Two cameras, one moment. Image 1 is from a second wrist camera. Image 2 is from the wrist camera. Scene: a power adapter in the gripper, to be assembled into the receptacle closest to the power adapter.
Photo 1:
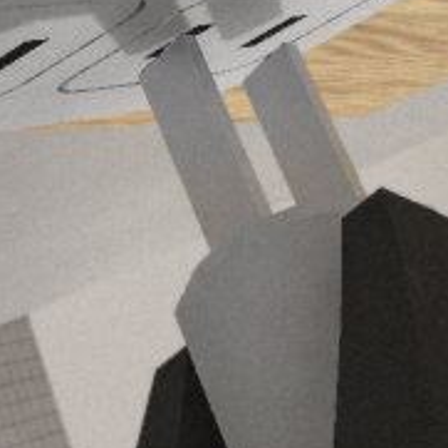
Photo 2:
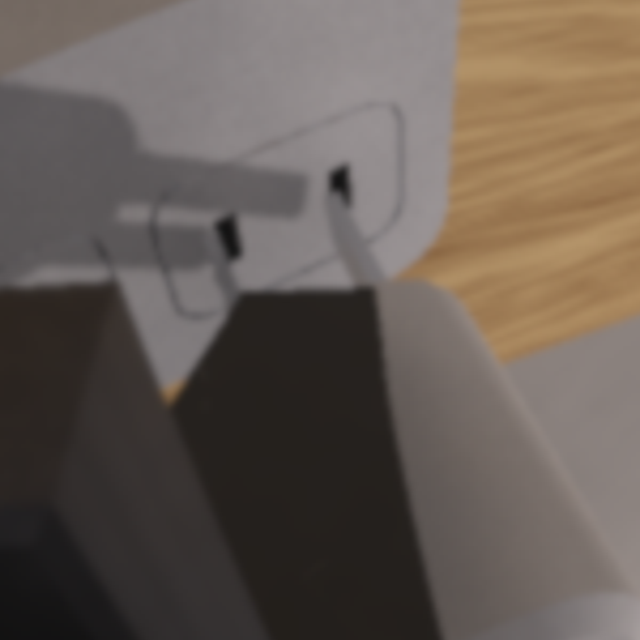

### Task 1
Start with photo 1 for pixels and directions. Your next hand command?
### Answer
Tilt the power adapter's rear end 4 degrees to the left and 14 degrees further from the camera, pivoting on its tip. Move the power adapter 1.5 mm to the right and 1.4 mm further from the camera. Then guide it straight in.
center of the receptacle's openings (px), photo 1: (227,36)
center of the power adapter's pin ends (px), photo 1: (217,56)
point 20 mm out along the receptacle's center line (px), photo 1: (306,249)
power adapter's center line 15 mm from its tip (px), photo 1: (283,204)
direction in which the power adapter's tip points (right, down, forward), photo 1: [-0.41, -0.80, 0.44]
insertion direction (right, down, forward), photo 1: [-0.36, -0.91, 0.22]
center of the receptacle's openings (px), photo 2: (285,214)
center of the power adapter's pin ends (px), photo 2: (274,234)
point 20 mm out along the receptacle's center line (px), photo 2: (380,359)
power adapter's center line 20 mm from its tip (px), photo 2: (337,369)
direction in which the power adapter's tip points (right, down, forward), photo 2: [-0.42, -0.71, 0.56]
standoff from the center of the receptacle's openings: 1.7 mm
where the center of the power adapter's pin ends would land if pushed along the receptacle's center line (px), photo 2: (267,223)
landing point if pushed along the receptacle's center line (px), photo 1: (211,38)
